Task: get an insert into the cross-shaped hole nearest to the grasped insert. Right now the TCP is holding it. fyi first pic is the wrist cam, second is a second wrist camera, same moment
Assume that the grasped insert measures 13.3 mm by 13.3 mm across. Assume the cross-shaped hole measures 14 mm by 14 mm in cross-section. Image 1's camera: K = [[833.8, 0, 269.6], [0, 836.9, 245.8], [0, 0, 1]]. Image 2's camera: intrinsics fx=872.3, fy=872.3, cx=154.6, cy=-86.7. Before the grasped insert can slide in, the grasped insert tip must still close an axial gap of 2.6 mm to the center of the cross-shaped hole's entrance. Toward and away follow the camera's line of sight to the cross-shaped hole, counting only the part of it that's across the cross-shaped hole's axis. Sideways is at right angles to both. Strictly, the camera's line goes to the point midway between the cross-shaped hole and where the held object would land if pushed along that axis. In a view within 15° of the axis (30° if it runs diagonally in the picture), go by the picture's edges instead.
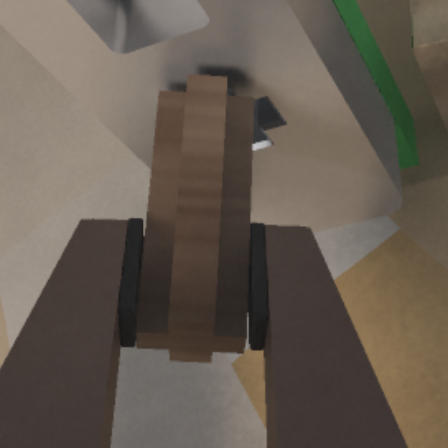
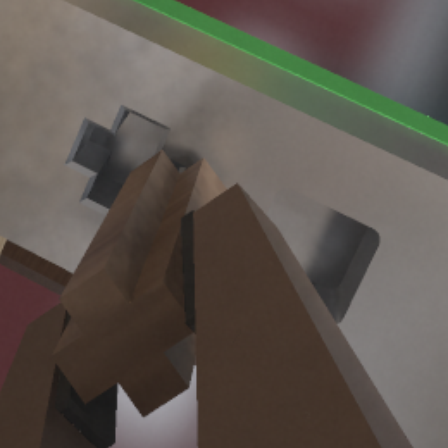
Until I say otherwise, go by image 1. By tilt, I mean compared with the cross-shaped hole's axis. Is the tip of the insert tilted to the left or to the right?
The tip is tilted to the right.
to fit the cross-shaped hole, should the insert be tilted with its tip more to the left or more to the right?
left
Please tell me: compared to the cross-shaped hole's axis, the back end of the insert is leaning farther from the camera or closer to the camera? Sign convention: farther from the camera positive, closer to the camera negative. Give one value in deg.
1
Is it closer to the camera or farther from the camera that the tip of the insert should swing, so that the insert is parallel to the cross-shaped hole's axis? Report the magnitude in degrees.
1° farther
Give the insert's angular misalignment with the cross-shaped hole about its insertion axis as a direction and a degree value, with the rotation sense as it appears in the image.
clockwise 29 deg
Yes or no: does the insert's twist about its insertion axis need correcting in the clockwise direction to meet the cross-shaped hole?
No
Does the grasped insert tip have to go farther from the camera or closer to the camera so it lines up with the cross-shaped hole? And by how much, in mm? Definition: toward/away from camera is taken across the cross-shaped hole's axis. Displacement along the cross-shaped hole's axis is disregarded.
7.5 mm farther
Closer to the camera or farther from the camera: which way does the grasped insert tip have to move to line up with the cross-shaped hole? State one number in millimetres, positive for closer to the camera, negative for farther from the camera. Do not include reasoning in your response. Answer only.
-7.5
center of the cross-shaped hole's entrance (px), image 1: [231, 123]
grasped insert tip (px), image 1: [206, 105]
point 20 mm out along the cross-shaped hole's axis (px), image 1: [230, 238]
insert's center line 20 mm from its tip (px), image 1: [198, 228]
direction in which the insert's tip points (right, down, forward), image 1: [0.02, -0.88, 0.47]
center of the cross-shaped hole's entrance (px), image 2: [124, 165]
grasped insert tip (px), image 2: [176, 201]
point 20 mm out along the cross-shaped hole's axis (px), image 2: [87, 226]
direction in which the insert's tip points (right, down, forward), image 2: [0.16, -0.04, 0.99]
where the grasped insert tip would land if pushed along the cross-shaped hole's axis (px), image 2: [179, 194]
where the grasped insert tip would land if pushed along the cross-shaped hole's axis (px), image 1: [206, 91]
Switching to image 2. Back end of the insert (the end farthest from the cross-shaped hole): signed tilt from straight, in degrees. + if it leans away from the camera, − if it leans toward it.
-2°
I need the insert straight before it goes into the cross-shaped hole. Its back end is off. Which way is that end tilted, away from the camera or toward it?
Toward the camera.
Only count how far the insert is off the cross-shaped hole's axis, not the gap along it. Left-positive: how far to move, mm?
8.4 mm
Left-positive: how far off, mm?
-8.4 mm
